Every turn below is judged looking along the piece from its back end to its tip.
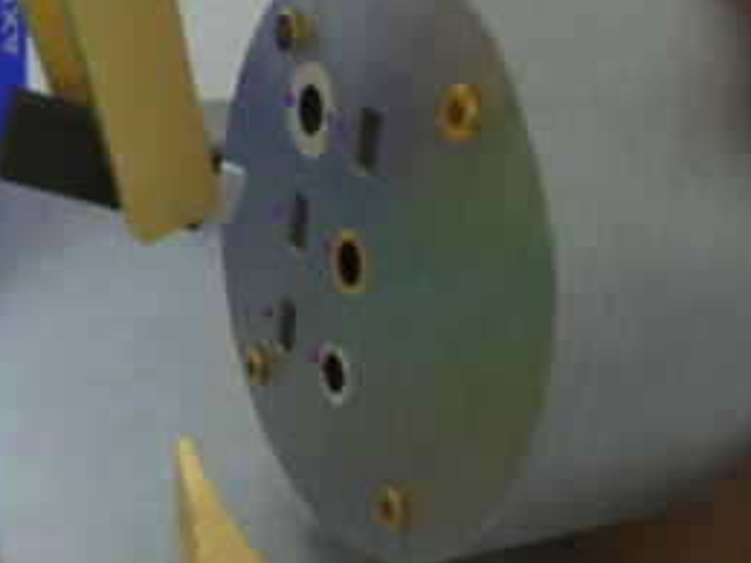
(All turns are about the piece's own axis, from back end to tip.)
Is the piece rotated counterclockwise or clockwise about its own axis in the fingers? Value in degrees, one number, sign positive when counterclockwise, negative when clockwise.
-1.7
